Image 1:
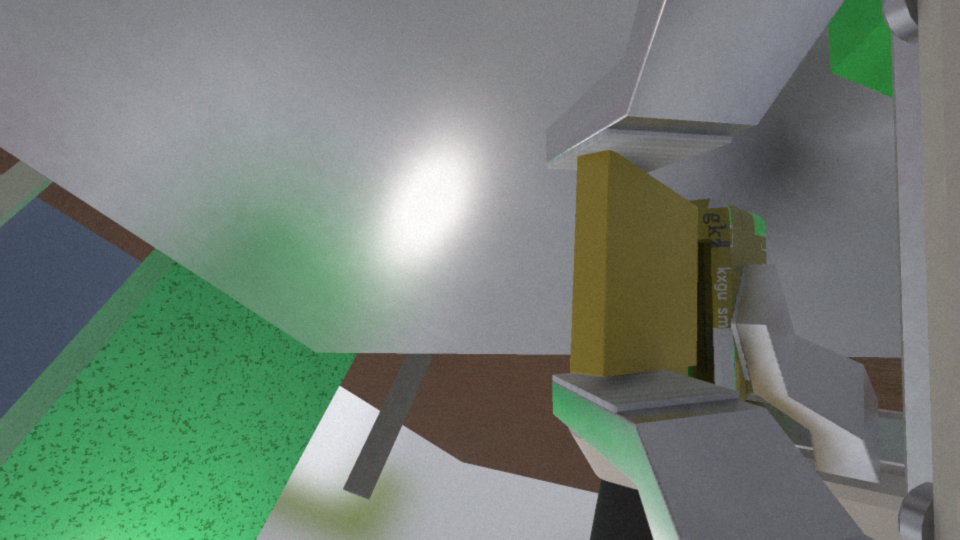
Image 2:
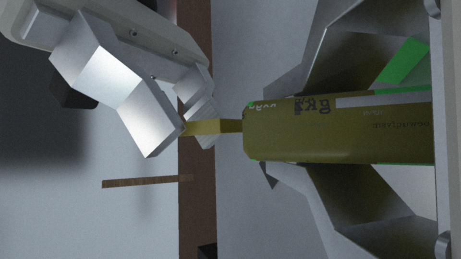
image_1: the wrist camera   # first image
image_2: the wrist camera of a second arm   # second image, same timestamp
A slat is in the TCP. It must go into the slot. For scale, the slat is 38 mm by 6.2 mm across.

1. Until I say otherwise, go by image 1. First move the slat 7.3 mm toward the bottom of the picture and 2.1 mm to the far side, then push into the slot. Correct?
No. Tilt the slat's rear end 7 degrees toward the bottom of the picture, pivoting on its leading end. Then make that move, and push it straight in.
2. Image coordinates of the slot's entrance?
[699, 311]
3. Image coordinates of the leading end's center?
[683, 284]
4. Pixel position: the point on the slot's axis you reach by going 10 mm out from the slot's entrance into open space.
[687, 314]
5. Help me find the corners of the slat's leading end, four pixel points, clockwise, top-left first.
[671, 209], [698, 207], [696, 365], [669, 362]
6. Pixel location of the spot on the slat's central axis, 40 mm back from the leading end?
[609, 265]
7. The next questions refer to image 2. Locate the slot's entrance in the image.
[266, 125]
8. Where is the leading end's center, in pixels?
[243, 125]
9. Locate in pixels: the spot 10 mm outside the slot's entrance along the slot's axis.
[245, 126]
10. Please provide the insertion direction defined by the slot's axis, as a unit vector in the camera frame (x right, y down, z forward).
[0.90, -0.04, -0.44]
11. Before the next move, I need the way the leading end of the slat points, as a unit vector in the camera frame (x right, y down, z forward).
[0.83, -0.06, -0.55]
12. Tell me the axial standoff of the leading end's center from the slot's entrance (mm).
14.0 mm
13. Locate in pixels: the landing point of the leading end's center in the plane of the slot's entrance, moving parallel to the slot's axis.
[271, 124]
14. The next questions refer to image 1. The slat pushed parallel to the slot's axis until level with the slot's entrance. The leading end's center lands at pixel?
[700, 283]
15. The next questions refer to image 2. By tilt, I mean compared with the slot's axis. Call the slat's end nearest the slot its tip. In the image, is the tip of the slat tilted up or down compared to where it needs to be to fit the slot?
up
